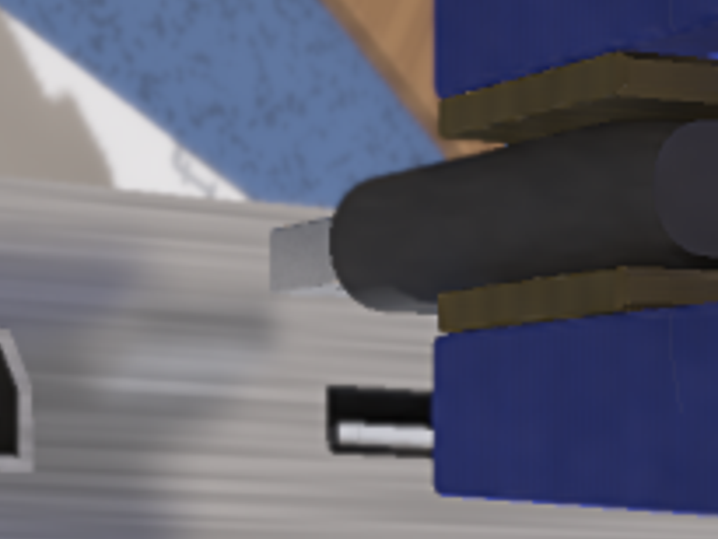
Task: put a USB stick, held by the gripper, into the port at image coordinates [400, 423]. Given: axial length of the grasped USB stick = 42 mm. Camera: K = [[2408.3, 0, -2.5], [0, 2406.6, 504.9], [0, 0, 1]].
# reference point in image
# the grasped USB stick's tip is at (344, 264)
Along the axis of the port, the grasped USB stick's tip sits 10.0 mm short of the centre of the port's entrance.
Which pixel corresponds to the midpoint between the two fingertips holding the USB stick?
(567, 224)
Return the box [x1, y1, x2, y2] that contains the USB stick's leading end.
[268, 228, 417, 300]
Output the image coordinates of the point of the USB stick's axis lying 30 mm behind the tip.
(614, 217)
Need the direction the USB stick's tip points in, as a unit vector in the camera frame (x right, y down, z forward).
[-0.39, 0.00, 0.92]
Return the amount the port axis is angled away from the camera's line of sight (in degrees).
34°
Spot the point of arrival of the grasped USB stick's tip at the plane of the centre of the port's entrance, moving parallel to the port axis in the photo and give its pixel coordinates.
(273, 295)
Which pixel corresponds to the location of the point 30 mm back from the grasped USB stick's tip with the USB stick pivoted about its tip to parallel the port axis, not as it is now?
(610, 150)
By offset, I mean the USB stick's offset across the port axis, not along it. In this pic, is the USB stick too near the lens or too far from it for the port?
Too near
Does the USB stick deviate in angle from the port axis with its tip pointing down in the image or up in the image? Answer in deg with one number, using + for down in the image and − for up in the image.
-7
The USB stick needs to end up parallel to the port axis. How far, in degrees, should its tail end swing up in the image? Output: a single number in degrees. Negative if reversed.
7
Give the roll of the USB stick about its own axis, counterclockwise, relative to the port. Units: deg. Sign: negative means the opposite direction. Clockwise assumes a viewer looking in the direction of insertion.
2
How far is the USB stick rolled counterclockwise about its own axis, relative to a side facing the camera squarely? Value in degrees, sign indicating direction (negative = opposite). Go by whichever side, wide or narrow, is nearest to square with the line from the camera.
-11
